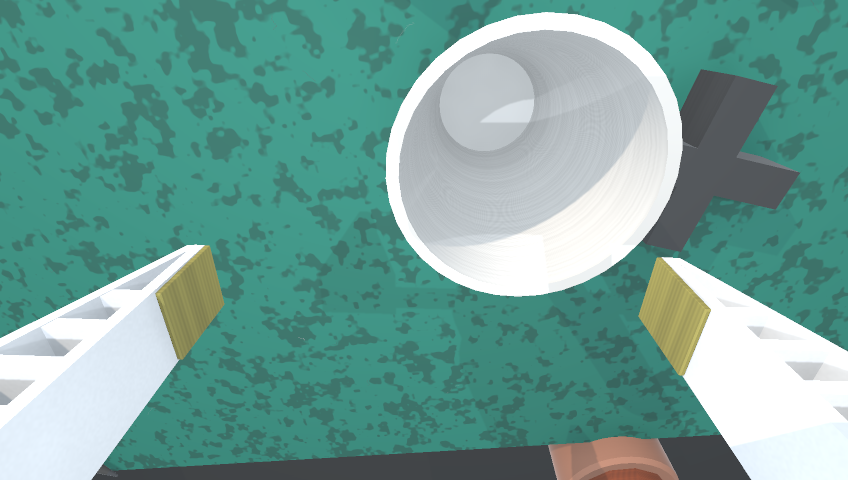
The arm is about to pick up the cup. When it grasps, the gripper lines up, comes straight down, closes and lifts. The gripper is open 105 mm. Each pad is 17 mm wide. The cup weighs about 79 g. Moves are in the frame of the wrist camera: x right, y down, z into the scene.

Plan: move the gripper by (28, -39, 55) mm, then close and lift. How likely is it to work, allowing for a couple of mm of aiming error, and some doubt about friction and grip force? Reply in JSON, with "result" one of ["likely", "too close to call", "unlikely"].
{"result": "likely"}

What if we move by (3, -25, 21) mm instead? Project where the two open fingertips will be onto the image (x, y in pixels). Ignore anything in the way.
(262, 186) and (618, 195)

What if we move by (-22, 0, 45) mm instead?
(220, 264) and (516, 272)

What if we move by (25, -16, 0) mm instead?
(317, 211) and (747, 222)

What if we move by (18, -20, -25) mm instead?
(246, 180) and (813, 194)

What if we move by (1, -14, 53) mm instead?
(289, 224) and (571, 232)

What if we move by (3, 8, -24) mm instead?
(171, 327) and (732, 344)
